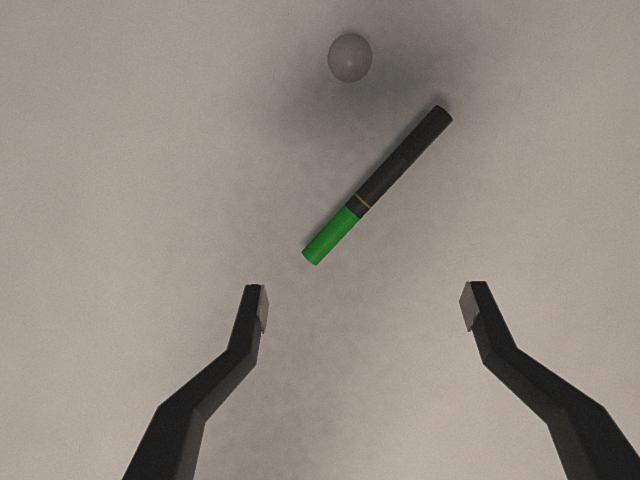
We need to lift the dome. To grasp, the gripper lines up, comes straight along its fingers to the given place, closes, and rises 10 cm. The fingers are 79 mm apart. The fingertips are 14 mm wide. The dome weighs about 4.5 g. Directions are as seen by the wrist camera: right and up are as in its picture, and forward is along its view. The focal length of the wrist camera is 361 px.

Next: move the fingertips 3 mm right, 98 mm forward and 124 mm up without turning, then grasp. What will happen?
The fingers miss it, and close on air.

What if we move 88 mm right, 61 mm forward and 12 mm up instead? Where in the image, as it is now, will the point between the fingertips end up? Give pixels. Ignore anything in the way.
[502, 255]

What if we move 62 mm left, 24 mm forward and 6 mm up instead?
[225, 273]

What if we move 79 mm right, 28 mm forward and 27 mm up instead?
[520, 228]

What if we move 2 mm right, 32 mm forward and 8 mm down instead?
[360, 300]

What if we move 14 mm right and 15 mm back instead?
[405, 299]

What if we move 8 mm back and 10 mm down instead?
[365, 323]

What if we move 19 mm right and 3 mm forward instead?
[408, 291]
